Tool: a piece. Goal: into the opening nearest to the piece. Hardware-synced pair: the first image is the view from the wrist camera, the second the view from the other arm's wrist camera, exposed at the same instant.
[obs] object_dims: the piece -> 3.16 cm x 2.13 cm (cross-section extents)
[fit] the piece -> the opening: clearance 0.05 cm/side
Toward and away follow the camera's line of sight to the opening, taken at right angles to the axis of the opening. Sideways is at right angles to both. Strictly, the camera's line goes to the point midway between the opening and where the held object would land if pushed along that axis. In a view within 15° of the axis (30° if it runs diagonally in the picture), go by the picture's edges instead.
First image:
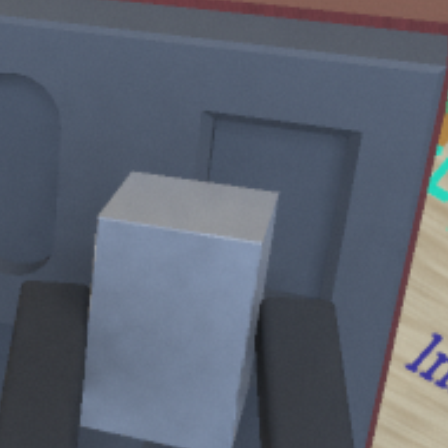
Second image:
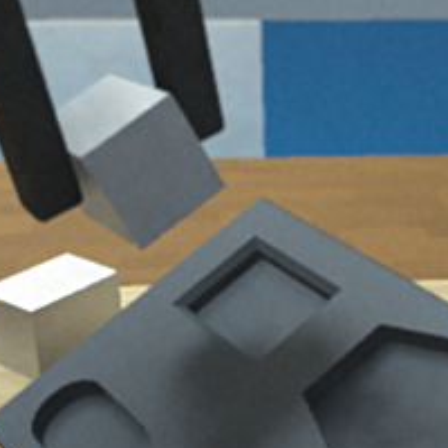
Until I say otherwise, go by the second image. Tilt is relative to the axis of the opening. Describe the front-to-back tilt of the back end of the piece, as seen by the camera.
Leaning away from the camera

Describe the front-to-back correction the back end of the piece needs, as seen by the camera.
Leaning toward the camera

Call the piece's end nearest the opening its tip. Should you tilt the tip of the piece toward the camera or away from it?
away

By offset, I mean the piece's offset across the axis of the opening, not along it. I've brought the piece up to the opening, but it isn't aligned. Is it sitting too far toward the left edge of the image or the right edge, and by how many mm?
The left edge, 7.5 mm

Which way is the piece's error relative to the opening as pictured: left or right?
Left
